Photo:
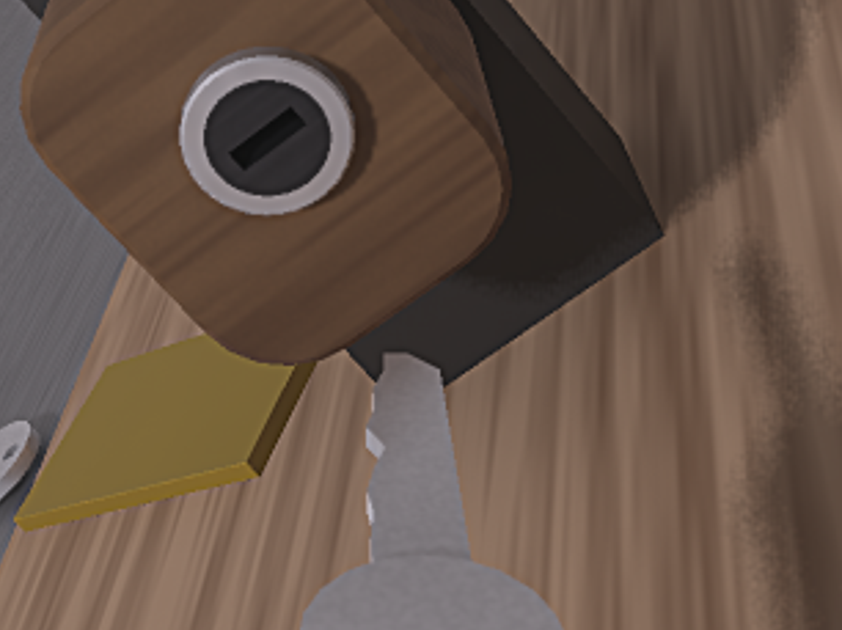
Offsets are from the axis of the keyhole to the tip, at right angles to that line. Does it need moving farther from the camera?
No.
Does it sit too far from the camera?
Yes.
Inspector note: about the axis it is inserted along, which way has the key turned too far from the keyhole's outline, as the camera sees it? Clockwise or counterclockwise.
clockwise
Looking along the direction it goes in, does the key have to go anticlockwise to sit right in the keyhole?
Yes
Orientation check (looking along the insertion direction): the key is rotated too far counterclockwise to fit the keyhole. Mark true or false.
False
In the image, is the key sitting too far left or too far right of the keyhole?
Right
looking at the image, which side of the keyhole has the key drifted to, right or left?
right
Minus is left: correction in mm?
-12.1 mm
